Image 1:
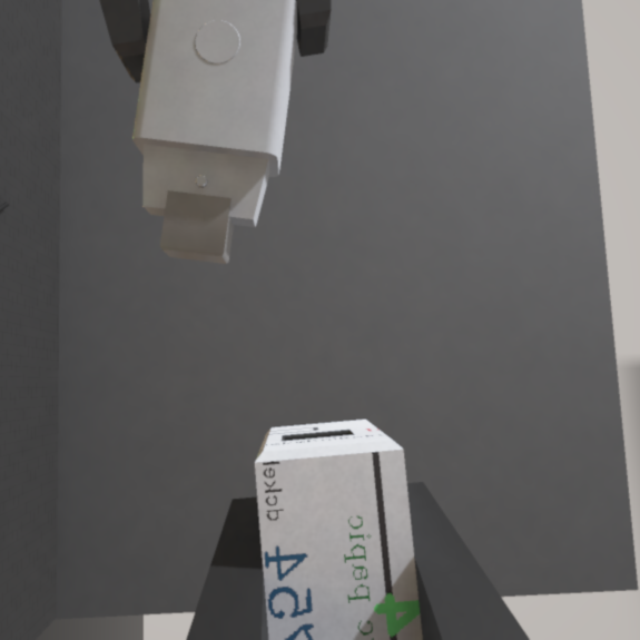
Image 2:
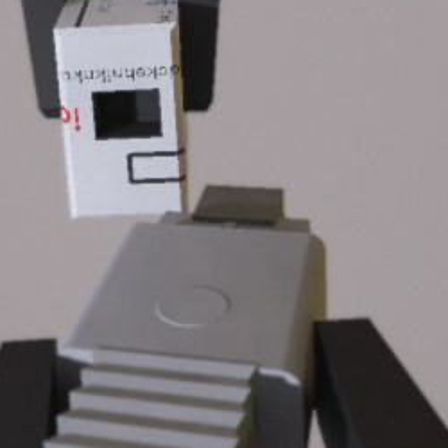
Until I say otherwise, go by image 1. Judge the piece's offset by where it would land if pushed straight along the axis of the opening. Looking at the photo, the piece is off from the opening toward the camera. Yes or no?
No

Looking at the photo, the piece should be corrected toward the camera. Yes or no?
Yes

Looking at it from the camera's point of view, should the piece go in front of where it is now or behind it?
front

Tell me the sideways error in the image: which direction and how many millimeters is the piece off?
Left, 18.3 mm

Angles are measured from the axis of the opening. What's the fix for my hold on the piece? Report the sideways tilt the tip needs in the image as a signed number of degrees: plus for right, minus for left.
12°

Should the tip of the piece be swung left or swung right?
It should be swung right.
